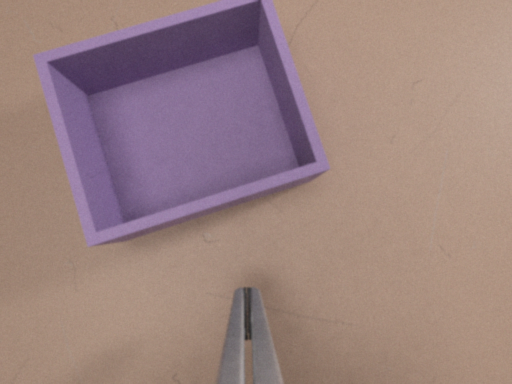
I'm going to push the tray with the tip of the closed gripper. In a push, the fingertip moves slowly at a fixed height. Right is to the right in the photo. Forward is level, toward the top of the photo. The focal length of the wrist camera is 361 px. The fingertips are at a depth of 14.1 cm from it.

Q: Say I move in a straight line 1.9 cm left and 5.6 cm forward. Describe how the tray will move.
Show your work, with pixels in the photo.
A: The push goes from [246, 290] to [200, 148].
In the photo, it goes mostly up.
The center of mass is at [191, 128]. Projected to the push's height, it's at [187, 122].
The push's line passes through the center of mass.
Pushing up, through the center of mass, slides it with almost no turn.
Answer: It slides along with almost no turn.

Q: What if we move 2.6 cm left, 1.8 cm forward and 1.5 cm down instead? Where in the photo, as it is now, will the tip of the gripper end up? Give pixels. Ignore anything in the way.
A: [188, 242]
